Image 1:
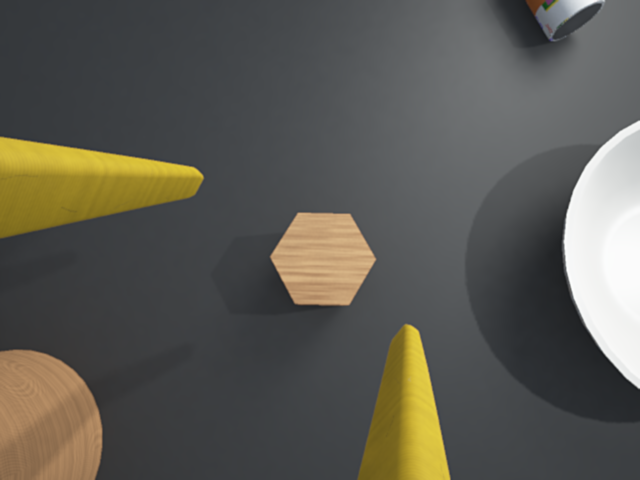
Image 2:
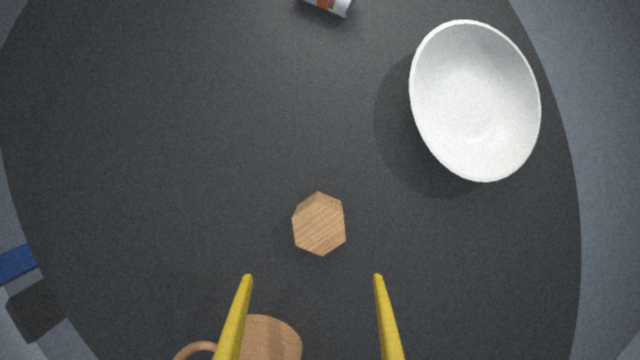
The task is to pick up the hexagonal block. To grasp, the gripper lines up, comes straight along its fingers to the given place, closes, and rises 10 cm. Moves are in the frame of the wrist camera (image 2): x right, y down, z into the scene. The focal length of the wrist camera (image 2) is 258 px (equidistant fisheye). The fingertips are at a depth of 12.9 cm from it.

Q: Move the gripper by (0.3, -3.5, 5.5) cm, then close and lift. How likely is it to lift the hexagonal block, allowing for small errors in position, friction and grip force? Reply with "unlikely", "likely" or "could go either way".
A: could go either way

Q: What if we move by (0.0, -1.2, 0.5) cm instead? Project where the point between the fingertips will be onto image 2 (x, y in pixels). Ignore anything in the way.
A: (311, 256)

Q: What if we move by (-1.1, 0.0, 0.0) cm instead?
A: (290, 278)
